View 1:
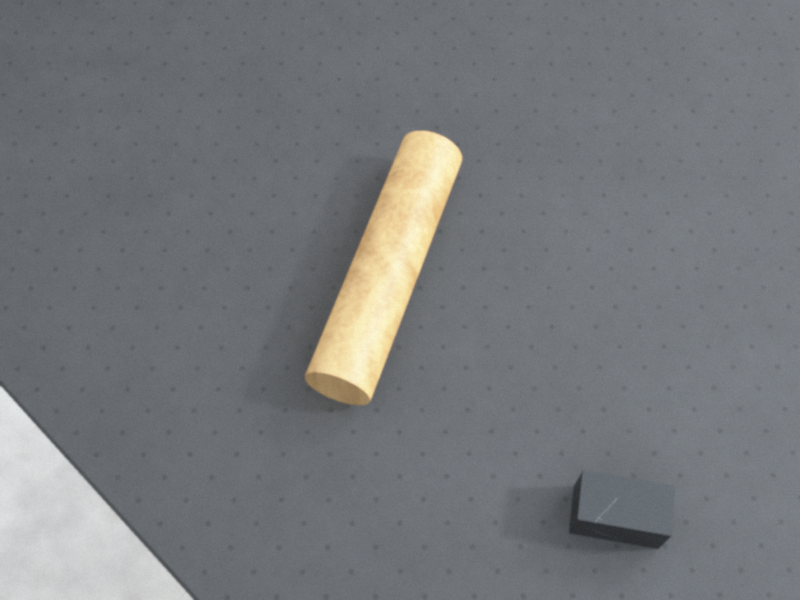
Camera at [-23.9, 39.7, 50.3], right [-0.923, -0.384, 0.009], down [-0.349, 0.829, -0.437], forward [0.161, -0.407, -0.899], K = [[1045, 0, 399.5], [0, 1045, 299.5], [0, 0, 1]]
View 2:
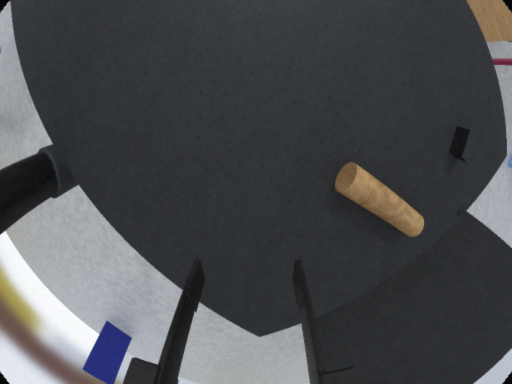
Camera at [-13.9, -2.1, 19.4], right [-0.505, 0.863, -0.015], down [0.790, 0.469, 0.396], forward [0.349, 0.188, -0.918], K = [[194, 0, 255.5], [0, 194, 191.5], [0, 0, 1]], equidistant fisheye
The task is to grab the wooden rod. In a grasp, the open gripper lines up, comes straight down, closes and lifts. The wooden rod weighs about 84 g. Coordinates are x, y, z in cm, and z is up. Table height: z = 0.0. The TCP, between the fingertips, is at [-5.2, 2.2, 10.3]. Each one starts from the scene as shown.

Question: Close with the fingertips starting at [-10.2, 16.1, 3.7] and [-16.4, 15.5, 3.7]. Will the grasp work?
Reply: No.

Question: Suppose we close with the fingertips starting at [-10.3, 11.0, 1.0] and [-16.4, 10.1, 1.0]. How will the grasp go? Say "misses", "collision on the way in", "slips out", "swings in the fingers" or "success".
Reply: success

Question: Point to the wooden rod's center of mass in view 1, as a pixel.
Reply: [387, 263]
